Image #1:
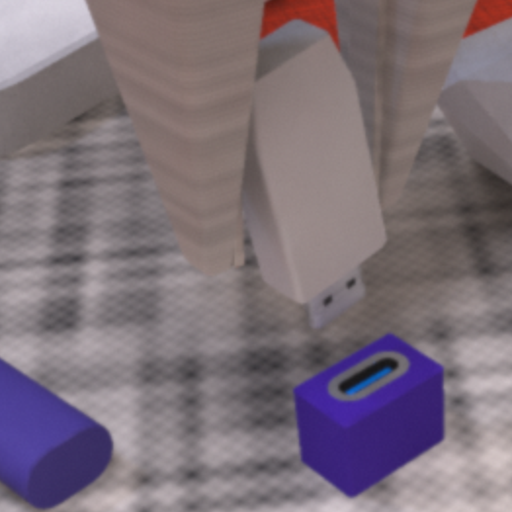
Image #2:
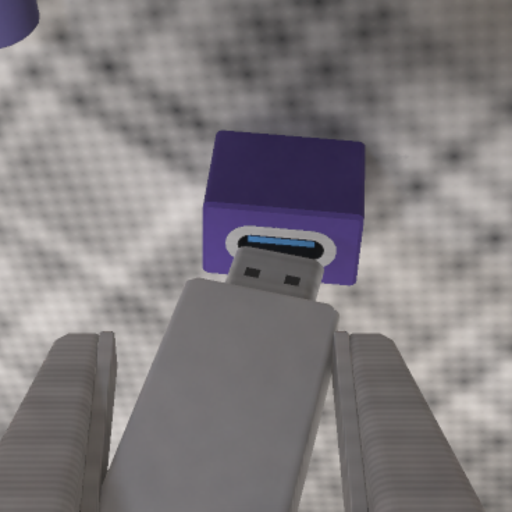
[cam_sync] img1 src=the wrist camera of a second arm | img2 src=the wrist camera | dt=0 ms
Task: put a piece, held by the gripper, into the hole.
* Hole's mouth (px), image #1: (368, 376)
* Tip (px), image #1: (337, 309)
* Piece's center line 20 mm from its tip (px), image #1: (303, 169)
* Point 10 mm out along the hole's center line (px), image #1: (364, 306)
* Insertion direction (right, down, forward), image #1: [0.05, 0.75, 0.66]
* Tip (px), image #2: (280, 260)
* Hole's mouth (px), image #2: (280, 247)
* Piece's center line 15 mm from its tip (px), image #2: (238, 388)
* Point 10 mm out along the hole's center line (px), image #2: (273, 323)
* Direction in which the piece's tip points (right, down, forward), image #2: [0.26, -0.59, 0.76]
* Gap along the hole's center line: 7.0 mm
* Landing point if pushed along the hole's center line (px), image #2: (285, 208)
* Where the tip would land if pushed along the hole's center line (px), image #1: (341, 356)

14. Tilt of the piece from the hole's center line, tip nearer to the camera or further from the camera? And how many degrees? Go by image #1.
Further, 6°

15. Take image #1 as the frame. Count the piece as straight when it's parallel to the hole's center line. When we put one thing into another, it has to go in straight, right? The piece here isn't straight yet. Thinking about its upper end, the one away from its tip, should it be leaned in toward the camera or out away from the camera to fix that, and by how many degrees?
Out away from the camera, 6 degrees.

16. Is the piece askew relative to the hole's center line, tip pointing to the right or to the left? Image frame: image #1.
Right

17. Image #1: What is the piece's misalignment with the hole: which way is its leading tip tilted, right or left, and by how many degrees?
Right, 7 degrees

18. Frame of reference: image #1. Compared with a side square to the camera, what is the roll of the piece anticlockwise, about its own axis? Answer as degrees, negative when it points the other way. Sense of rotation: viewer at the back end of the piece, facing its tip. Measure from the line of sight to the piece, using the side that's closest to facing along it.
33

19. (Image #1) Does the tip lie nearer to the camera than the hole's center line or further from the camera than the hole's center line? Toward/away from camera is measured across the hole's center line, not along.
Further

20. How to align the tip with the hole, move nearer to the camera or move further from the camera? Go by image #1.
Nearer

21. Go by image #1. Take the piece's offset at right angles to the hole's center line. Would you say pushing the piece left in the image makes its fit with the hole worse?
Yes

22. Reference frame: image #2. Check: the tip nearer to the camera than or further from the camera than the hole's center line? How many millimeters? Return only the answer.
Nearer, 5.2 mm

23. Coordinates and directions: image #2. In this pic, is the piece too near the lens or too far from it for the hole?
Too near
